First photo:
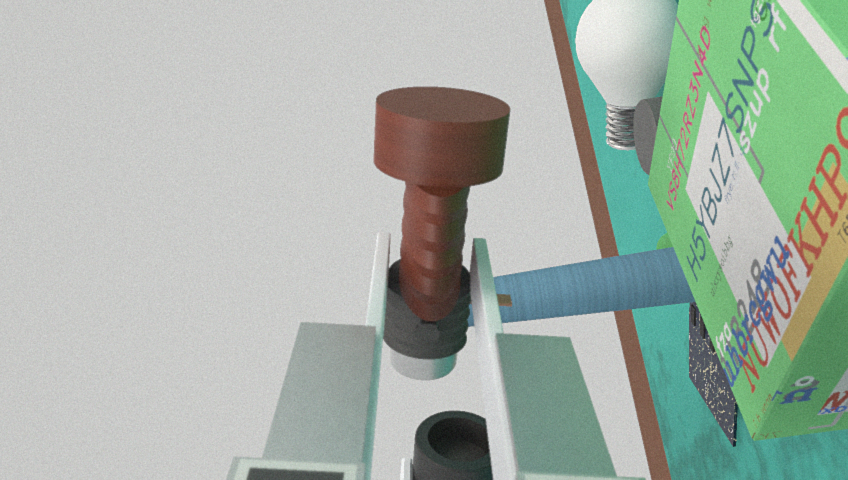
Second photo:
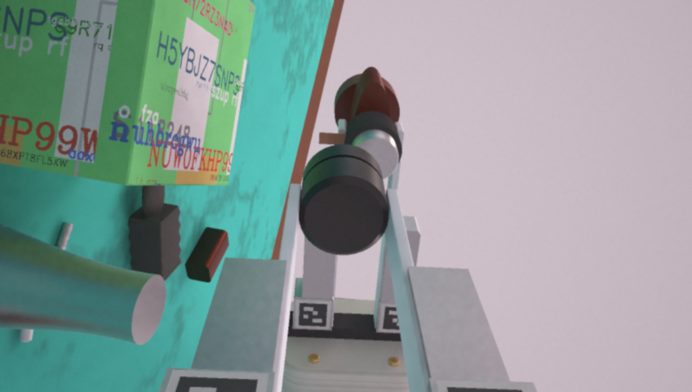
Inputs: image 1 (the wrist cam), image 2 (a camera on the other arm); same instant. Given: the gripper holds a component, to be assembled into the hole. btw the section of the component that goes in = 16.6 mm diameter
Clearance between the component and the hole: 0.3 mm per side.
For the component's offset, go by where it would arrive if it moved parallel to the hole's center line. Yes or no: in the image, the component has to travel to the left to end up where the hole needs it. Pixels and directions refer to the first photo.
No
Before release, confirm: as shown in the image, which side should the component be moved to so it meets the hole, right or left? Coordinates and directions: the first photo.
Right
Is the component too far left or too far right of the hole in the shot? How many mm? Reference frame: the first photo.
Left, 11.3 mm
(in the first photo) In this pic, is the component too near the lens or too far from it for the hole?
Too near
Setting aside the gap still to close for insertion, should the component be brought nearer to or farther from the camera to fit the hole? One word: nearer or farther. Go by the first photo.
farther
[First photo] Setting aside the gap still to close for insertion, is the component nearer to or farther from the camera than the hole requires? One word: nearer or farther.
nearer
